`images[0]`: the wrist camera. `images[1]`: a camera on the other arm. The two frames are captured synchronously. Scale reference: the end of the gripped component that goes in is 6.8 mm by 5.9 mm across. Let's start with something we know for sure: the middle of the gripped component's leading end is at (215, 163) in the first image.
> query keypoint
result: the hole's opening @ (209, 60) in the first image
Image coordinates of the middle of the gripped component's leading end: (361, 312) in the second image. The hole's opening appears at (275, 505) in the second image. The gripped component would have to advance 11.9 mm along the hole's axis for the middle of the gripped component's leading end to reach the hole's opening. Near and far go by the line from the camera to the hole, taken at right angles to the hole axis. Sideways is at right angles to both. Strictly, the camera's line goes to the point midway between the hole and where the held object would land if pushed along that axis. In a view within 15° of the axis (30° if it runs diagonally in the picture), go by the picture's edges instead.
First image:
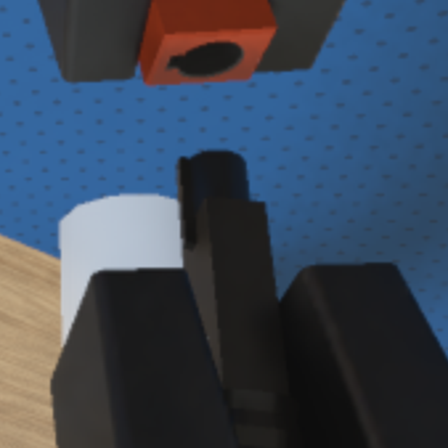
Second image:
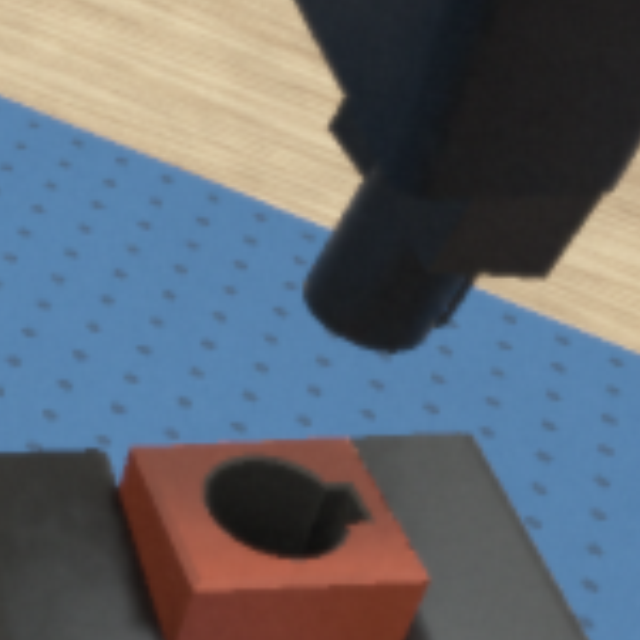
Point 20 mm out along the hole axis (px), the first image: (262, 223)
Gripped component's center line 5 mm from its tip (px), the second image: (409, 235)
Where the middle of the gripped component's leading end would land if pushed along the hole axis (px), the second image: (299, 477)
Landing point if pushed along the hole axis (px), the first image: (187, 70)
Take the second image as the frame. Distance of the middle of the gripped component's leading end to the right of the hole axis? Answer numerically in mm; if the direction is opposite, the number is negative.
0.6
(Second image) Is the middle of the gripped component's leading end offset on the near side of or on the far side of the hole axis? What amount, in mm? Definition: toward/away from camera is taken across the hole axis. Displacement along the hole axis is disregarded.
2.6 mm to the far side
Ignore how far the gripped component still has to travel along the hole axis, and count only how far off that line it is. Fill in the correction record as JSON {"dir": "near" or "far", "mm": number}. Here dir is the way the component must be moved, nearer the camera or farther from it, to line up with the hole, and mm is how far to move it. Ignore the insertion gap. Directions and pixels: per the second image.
{"dir": "near", "mm": 2.6}
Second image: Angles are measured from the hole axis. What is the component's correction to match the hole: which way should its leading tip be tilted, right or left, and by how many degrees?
Right, 8.2 degrees
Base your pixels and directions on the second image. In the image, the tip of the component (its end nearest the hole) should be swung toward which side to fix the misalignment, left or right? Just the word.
right
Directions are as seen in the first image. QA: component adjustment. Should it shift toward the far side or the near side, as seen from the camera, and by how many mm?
Near side, 0.9 mm
